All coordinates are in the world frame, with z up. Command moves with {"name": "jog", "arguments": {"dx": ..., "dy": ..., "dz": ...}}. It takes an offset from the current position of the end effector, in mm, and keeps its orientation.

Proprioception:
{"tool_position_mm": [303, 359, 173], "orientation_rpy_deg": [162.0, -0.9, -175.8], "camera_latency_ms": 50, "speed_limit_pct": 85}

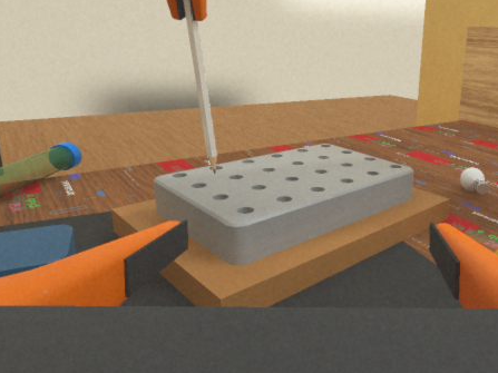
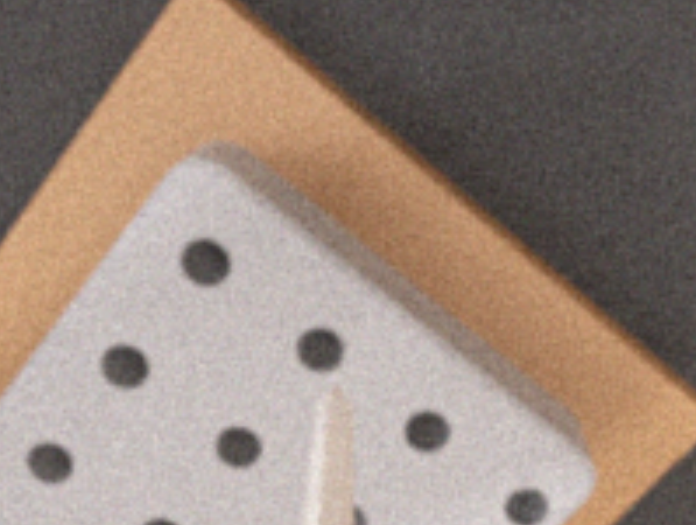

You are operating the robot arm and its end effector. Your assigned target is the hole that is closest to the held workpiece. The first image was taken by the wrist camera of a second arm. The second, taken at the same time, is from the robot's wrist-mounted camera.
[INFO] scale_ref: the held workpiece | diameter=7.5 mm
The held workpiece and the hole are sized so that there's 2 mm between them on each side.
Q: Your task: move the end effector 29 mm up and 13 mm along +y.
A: {"name": "jog", "arguments": {"dx": 0, "dy": 13, "dz": 29}}
